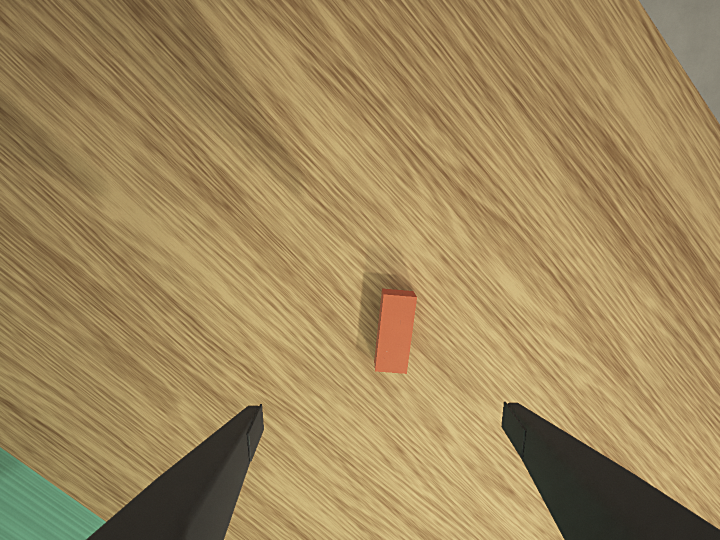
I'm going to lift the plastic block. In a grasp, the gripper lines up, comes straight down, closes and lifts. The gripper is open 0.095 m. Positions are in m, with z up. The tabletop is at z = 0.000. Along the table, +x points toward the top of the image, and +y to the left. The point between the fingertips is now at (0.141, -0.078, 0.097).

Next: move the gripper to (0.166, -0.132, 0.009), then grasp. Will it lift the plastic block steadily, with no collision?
No.

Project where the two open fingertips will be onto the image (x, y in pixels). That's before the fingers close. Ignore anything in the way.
(382, 291) and (530, 290)

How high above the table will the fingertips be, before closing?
0.009 m

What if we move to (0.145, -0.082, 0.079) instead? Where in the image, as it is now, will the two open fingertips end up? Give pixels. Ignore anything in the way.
(281, 380) and (494, 378)

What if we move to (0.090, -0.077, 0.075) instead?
(278, 477) and (470, 475)

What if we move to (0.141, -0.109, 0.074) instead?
(343, 383) and (546, 381)

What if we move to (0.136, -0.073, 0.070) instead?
(267, 388) and (466, 386)

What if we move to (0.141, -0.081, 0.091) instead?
(273, 407) and (502, 405)

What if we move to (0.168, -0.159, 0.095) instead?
(469, 350) and (714, 348)

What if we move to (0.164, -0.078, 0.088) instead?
(265, 350) and (498, 348)

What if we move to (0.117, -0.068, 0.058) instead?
(267, 407) and (447, 405)
